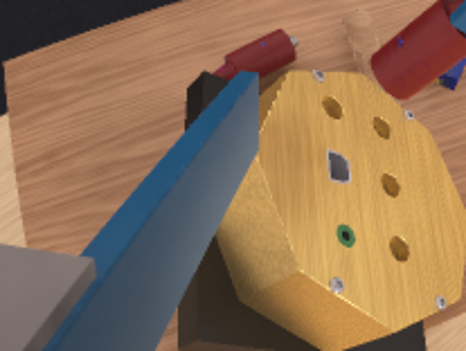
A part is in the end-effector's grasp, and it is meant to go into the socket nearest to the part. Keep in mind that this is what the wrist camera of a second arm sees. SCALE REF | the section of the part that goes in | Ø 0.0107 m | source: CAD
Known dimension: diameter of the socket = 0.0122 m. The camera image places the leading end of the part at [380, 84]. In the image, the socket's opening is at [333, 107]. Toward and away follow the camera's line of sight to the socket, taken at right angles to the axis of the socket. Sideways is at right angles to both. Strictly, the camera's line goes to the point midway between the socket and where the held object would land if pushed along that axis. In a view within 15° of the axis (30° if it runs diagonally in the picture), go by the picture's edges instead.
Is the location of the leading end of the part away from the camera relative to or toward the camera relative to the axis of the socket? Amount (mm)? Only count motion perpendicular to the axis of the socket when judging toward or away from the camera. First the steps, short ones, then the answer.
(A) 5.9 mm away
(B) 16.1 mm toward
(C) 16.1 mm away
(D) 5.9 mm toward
Tip at [380, 84], socket at [333, 107]
Gap along the axis ≈ 31.8 mm
Pushed straight in, it lands at [333, 120]
Its miss has a component of 7.8 px toward the camera
Scale that way ≈ 1.33 px/mm
Offset = 7.8 / 1.33 = 5.9 mm
Answer: D
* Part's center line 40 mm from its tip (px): [449, 30]
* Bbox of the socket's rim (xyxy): [322, 95, 343, 118]
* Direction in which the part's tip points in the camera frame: [-0.63, 0.49, 0.60]
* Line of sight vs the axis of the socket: 53°
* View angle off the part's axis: 59°
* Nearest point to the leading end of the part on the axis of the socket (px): [380, 71]
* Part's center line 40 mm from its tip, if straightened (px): [450, 33]
